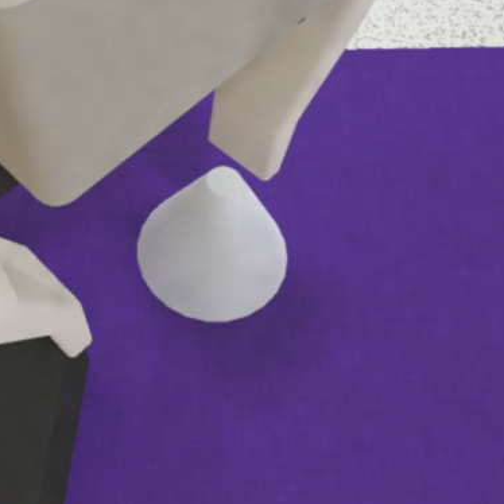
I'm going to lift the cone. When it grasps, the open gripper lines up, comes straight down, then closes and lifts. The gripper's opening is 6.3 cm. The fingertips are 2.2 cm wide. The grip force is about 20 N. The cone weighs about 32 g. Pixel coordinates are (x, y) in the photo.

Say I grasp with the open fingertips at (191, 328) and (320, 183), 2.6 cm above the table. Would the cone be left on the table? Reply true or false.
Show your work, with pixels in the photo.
Way in: clear.
The fingers overlap it by 1.4 cm from their tips.
They meet a corner or a slope.
That's too steep for friction to hold.
Answer: true
